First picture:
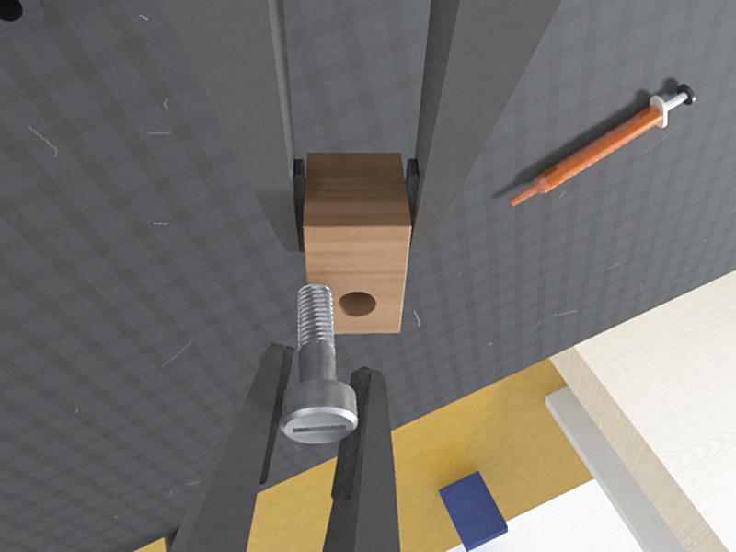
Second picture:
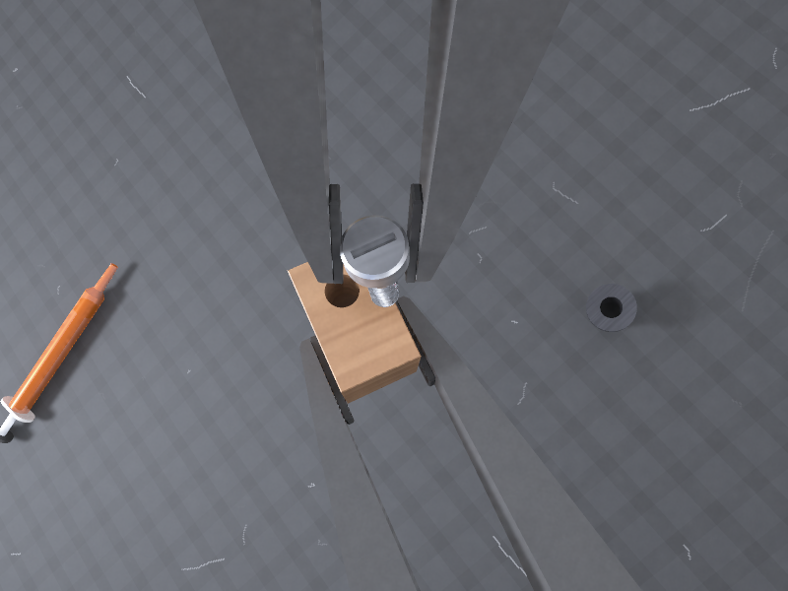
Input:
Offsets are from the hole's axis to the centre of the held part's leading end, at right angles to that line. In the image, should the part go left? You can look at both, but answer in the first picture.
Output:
No
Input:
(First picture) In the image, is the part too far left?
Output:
Yes
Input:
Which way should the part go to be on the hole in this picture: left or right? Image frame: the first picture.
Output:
right
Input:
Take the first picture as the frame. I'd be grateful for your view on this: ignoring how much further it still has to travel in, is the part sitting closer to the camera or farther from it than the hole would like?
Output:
closer
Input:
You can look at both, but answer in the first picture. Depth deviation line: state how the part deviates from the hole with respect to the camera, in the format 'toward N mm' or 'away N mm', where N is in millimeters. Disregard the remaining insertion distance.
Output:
toward 4.6 mm
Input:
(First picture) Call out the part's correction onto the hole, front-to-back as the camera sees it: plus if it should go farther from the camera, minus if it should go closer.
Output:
+4.6 mm
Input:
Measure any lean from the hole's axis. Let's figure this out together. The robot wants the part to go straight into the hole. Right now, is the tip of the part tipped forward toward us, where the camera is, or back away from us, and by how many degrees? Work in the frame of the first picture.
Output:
Forward toward us, 4 degrees.
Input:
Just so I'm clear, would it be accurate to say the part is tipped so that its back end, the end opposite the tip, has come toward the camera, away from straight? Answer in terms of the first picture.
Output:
No
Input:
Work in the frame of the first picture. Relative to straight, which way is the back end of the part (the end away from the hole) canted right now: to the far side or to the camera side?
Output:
Far side
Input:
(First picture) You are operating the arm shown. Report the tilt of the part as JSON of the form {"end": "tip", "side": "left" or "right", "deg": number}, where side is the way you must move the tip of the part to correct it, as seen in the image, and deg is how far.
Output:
{"end": "tip", "side": "right", "deg": 3}
